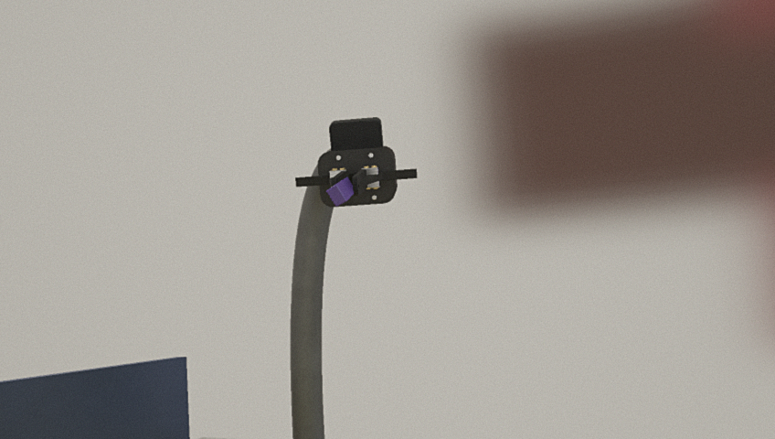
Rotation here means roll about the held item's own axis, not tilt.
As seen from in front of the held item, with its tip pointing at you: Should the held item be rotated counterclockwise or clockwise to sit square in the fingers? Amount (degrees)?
26.9 degrees clockwise
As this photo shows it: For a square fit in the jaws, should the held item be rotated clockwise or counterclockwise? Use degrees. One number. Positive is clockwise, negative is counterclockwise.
26.9
